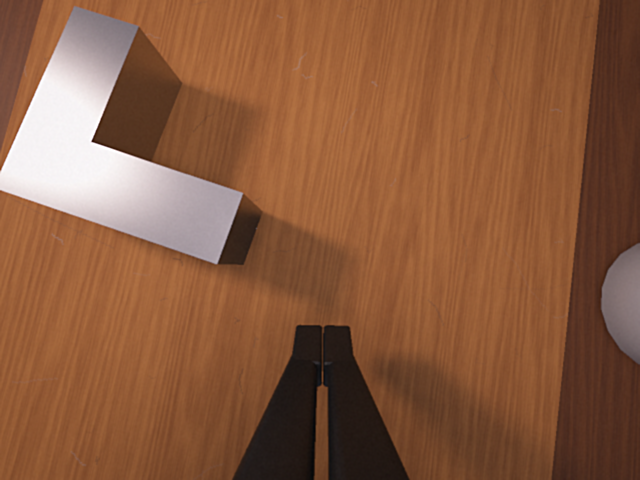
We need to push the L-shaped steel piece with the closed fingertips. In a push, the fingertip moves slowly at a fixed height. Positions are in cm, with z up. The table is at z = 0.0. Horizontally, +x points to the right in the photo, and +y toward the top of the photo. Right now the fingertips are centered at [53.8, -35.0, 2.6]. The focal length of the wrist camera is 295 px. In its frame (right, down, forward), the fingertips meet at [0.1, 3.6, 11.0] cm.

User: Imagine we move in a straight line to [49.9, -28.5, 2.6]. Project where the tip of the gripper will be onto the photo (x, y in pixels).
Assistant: [223, 165]

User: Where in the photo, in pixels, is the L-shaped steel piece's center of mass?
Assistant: [135, 163]

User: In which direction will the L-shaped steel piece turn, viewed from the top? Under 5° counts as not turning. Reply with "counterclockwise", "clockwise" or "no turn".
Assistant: counterclockwise
